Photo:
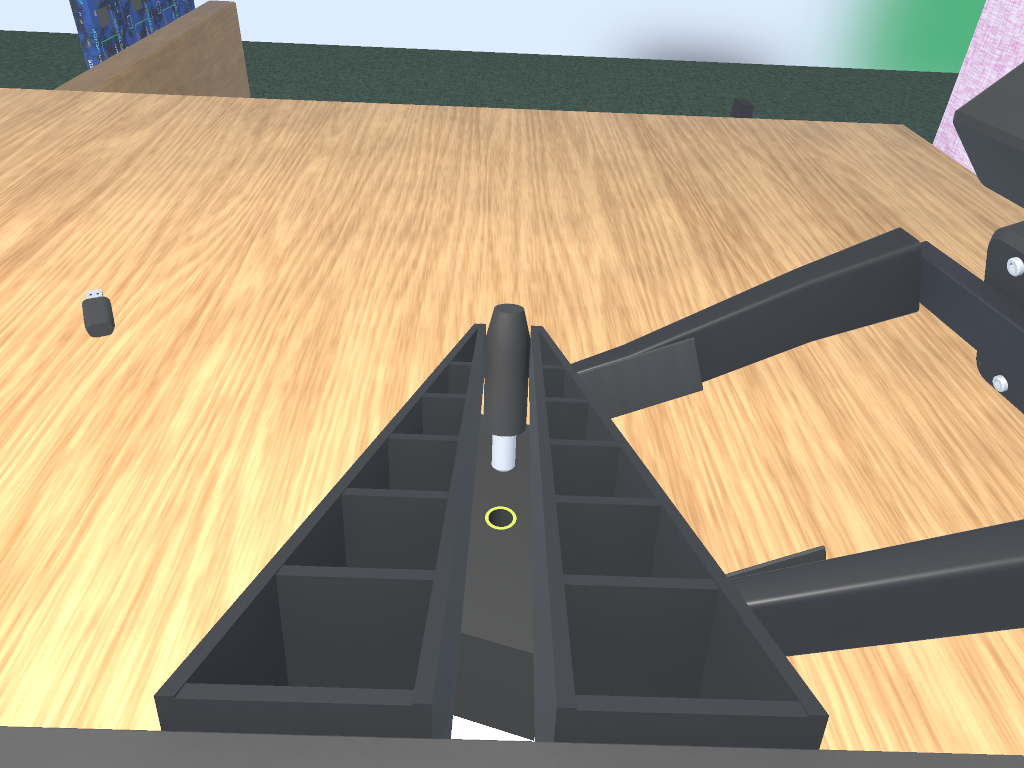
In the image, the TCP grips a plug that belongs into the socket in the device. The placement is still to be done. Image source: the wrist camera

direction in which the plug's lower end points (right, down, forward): [-0.04, 0.91, 0.42]
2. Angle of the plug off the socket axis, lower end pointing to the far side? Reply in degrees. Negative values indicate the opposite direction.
-11
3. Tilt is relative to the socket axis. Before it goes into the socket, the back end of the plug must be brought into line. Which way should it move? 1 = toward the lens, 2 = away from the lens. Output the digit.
1
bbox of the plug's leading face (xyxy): [495, 463, 511, 471]
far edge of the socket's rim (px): (501, 509)
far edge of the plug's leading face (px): (503, 463)
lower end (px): (503, 467)
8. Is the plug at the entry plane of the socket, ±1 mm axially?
no
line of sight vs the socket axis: 44°
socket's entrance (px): (500, 517)
